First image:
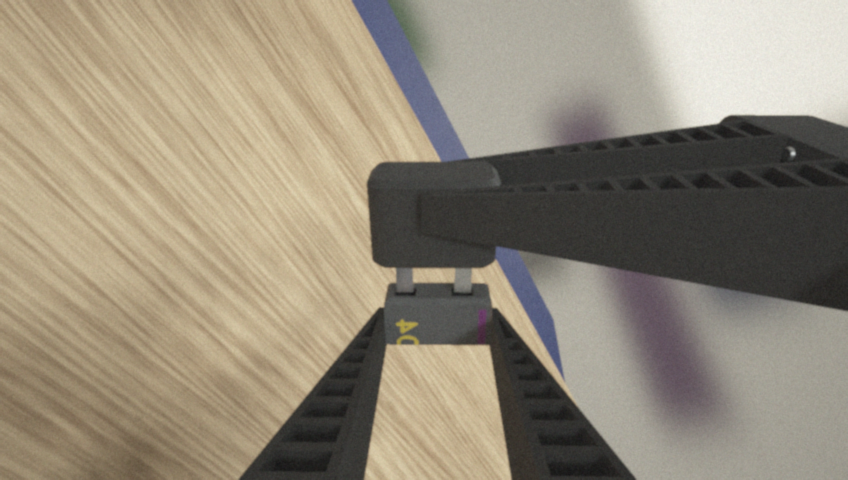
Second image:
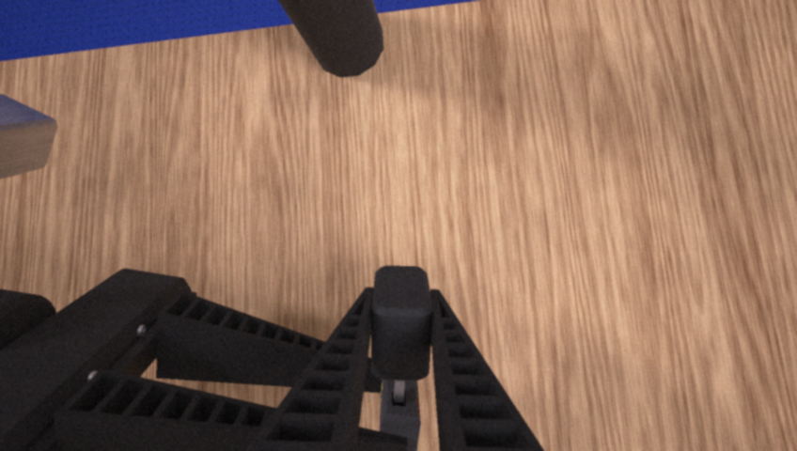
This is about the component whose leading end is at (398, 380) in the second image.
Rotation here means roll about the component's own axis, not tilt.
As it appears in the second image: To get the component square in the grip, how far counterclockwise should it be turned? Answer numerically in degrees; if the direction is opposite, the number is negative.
-2
